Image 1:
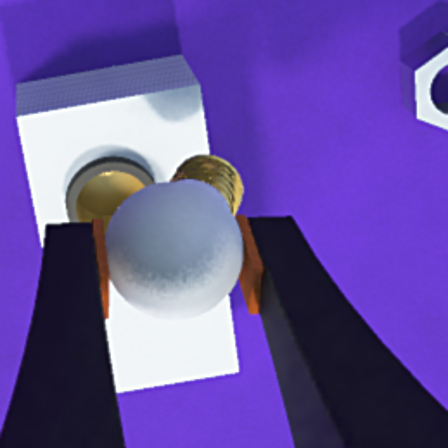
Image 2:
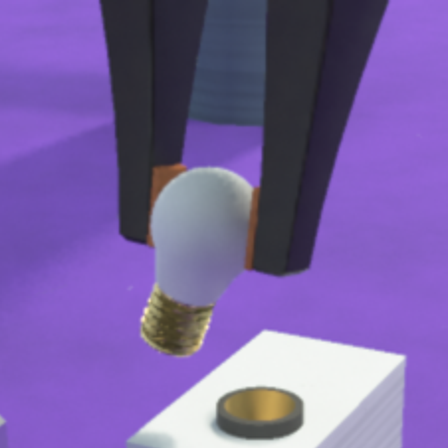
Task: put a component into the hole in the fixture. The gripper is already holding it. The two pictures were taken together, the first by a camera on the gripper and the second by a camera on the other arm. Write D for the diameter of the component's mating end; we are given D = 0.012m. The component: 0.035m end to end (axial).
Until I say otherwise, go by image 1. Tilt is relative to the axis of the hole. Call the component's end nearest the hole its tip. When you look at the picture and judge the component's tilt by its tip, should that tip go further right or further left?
The tip should go further left.

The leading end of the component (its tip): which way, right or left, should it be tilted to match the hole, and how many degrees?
Left, 21°

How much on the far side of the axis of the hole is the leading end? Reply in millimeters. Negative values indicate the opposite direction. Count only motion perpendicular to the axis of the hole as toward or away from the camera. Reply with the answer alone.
-3.4
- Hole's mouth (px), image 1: (113, 206)
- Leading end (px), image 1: (208, 186)
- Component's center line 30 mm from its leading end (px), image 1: (164, 266)
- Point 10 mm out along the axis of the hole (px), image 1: (118, 228)
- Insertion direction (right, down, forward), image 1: [-0.03, -0.33, 0.94]
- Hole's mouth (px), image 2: (260, 404)
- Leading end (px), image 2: (169, 338)
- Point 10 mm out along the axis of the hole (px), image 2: (259, 356)
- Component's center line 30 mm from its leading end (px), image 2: (217, 201)
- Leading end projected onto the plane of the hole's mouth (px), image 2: (172, 402)
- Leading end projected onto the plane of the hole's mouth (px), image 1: (196, 159)

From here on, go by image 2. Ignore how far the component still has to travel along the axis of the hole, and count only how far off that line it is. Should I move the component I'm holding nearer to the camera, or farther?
I should move it nearer.

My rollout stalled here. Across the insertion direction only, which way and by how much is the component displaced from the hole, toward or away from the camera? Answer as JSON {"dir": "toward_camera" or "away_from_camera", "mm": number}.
{"dir": "away_from_camera", "mm": 2.1}
